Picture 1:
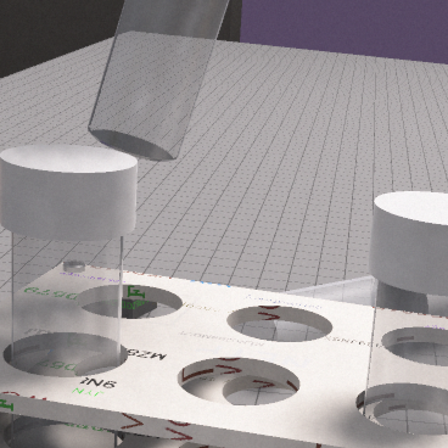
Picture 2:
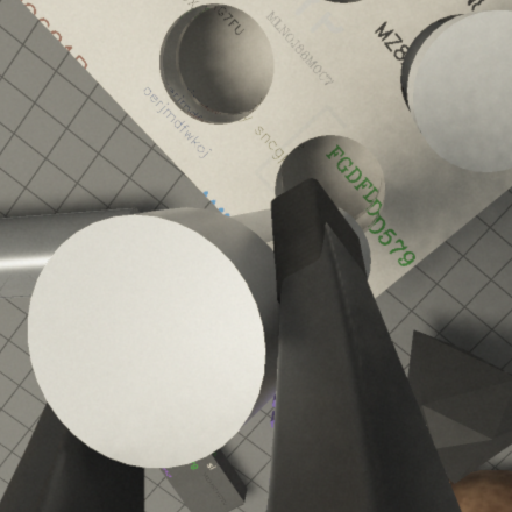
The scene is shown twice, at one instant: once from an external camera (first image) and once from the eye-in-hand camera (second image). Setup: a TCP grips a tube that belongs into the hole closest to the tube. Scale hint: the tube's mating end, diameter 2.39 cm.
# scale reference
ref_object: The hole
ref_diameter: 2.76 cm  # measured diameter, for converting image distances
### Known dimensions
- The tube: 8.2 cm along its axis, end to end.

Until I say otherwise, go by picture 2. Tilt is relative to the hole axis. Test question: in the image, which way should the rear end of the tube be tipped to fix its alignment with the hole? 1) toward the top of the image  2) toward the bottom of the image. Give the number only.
2

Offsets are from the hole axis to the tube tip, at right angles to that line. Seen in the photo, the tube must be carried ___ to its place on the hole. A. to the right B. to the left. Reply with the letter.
A

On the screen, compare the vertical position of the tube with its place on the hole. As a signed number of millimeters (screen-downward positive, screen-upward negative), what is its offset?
+6.0 mm

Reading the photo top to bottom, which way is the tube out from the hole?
Toward the bottom

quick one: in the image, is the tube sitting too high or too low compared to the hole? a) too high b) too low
b

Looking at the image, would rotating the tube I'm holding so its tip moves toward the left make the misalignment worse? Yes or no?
No
